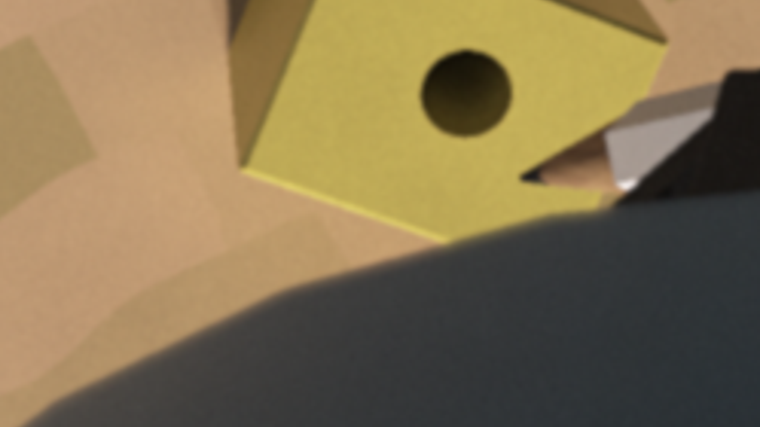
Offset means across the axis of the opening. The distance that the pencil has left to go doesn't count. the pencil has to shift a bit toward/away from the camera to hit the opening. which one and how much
toward, 2.0 mm
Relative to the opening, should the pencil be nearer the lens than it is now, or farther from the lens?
Nearer
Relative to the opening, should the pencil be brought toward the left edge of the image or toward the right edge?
It should be brought toward the left edge.
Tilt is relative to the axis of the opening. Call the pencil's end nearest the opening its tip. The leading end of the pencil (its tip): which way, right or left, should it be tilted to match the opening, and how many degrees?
Right, 30°
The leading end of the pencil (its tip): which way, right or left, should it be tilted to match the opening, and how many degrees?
Right, 30°
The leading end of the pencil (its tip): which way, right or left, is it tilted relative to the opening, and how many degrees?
Left, 30°
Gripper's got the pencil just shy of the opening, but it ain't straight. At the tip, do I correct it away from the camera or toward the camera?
Toward
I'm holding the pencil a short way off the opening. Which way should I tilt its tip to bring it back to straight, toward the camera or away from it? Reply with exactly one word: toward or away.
toward
